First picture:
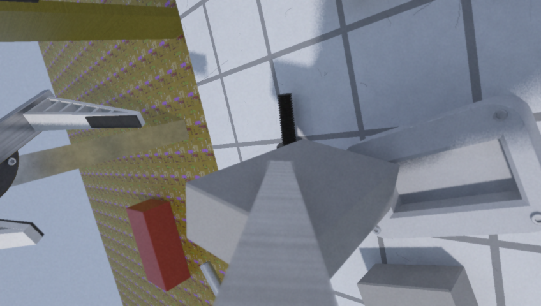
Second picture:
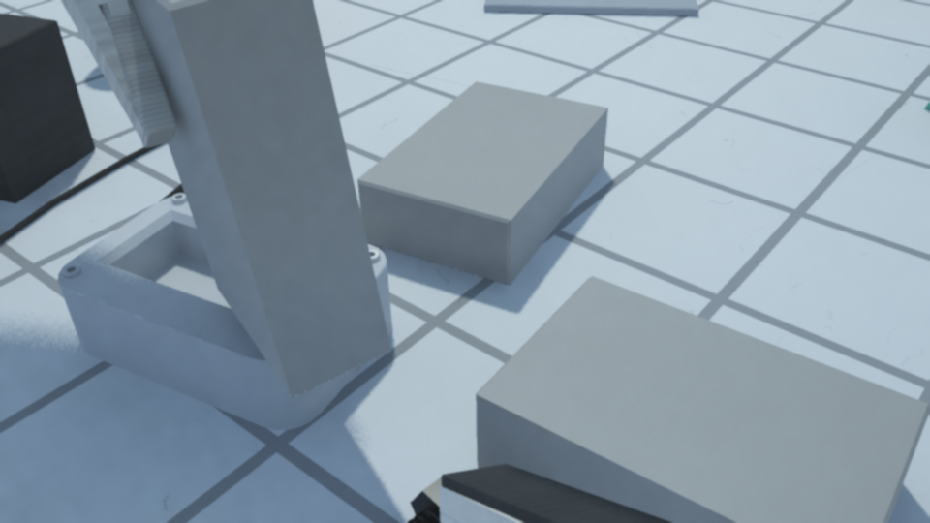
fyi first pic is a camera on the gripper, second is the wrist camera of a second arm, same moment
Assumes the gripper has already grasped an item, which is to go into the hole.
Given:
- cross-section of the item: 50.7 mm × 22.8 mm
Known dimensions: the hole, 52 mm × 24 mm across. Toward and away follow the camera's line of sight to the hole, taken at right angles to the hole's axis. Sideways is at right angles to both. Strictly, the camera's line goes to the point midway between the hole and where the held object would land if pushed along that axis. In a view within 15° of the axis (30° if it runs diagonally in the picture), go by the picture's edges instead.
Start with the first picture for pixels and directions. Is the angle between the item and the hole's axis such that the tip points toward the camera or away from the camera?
Away
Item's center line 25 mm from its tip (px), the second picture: (271, 226)
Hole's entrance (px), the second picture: (213, 260)
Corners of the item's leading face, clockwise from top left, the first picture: (305, 140), (398, 165), (389, 206), (301, 176)
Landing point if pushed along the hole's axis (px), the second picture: (301, 337)
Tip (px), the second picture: (298, 320)
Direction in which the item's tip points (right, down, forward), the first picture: [0.60, -0.23, 0.76]
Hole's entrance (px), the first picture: (437, 182)
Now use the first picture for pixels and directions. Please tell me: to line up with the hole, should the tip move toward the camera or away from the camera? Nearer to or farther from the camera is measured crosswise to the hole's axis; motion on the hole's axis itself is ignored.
Toward
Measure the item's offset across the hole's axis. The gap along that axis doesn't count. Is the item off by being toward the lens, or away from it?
Away from the lens, 31.0 mm.
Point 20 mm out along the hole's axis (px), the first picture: (420, 199)
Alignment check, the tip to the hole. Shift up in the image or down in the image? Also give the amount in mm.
Down, 28.0 mm
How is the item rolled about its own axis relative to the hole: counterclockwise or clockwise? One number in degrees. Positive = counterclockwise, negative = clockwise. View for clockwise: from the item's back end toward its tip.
-31
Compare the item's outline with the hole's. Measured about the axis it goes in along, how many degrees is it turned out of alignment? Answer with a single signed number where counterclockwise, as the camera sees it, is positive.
-31 degrees
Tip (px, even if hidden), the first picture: (344, 171)
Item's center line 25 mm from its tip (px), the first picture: (321, 186)
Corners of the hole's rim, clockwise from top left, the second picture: (107, 259), (171, 214), (322, 261), (264, 314)
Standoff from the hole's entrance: 5.1 mm
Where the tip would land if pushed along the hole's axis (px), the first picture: (350, 168)
